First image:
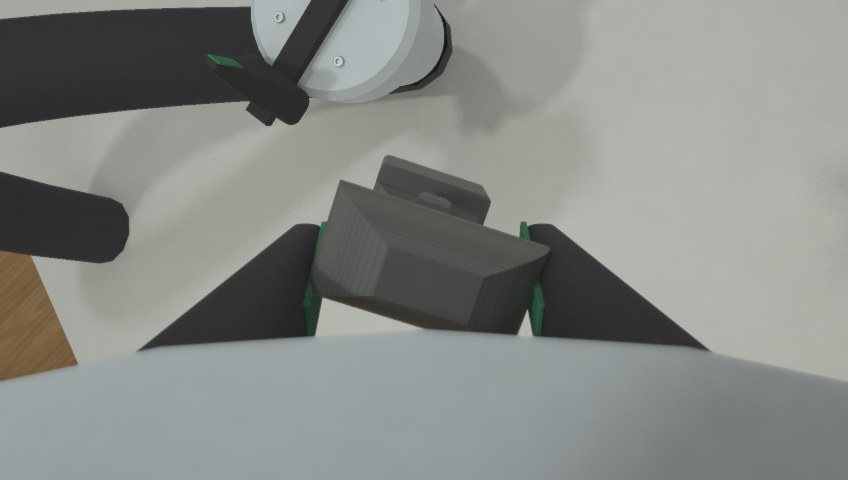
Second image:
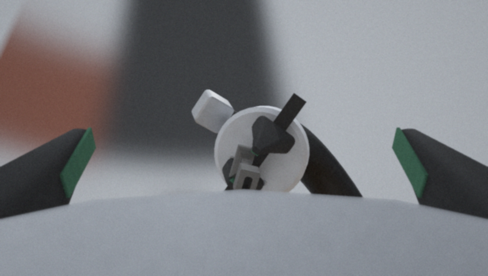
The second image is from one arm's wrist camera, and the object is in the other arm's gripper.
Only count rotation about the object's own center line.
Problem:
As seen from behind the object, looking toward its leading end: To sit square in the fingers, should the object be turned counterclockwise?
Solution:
yes

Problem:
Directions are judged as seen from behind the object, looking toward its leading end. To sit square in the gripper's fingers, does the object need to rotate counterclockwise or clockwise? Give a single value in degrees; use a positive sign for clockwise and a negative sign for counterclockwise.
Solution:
-18.4

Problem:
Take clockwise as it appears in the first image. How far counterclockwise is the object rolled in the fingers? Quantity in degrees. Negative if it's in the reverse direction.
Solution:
-18.4

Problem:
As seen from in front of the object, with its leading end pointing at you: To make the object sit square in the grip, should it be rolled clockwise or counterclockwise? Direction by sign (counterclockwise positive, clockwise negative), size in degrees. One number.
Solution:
-18.4

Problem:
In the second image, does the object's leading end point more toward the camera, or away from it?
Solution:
toward
